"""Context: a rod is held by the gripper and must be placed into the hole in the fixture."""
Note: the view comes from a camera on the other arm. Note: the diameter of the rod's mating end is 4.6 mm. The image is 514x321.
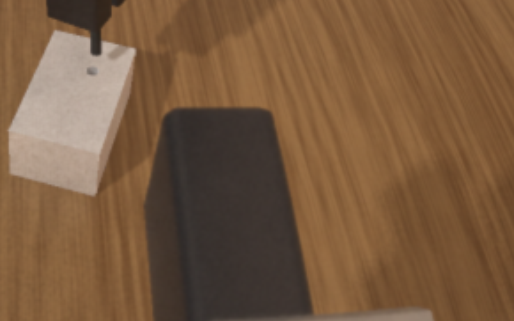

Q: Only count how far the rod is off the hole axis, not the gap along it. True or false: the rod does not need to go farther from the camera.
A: True
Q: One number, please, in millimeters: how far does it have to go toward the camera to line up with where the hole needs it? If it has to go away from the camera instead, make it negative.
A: +2 mm
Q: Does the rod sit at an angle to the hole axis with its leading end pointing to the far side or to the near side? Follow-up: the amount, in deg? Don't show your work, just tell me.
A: near side, 2°
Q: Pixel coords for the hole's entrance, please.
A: (92, 71)
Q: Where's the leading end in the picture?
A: (96, 52)
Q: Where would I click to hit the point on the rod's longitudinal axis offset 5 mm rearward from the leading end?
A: (95, 43)
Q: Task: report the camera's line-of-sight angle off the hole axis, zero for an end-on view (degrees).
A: 44°
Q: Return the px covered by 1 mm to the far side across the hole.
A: 1.7
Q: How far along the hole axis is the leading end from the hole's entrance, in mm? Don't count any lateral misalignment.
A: 9 mm
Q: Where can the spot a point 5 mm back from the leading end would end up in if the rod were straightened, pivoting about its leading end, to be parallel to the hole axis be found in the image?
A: (97, 43)
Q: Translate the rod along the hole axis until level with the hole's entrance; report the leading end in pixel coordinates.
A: (94, 68)
